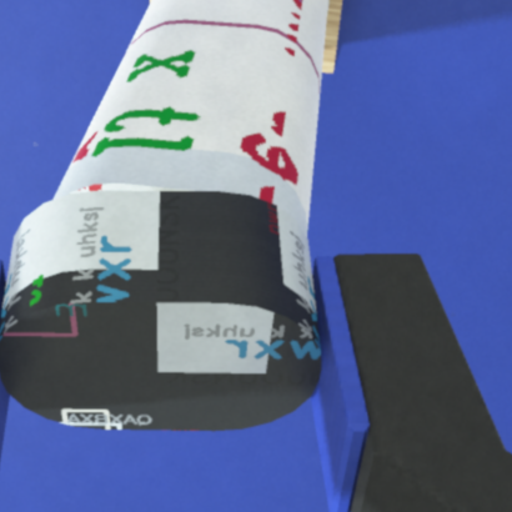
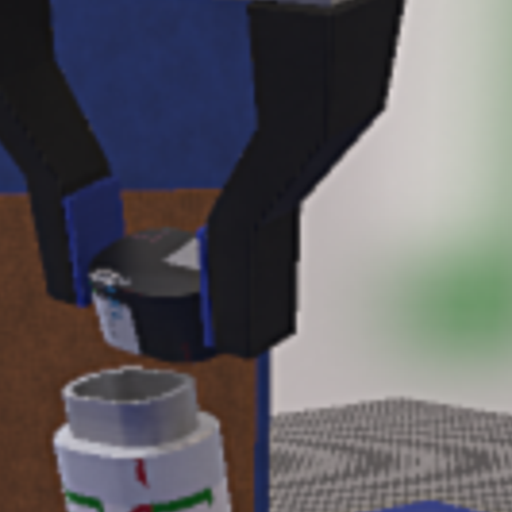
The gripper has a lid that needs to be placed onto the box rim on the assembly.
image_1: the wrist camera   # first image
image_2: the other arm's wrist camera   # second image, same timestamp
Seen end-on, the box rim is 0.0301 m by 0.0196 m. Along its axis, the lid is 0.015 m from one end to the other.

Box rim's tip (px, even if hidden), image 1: [154, 315]
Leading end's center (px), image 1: [160, 261]
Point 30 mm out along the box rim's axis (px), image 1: [104, 491]
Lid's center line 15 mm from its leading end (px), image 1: [158, 368]
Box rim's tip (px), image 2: [127, 385]
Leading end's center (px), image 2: [177, 327]
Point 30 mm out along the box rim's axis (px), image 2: [102, 239]
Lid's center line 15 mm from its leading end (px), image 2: [163, 263]
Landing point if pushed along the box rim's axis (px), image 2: [183, 364]
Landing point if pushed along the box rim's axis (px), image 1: [171, 223]

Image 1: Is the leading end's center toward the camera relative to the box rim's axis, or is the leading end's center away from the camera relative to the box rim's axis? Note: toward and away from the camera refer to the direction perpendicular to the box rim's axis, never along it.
Toward

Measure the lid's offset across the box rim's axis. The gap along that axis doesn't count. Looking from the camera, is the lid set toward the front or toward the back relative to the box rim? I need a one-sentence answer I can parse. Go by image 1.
It is set toward the front.

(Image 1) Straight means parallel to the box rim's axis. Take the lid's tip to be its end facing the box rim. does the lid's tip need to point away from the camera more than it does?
yes

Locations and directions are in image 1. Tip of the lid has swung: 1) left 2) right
1

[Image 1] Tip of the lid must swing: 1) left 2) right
2

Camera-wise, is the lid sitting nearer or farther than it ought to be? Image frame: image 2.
farther
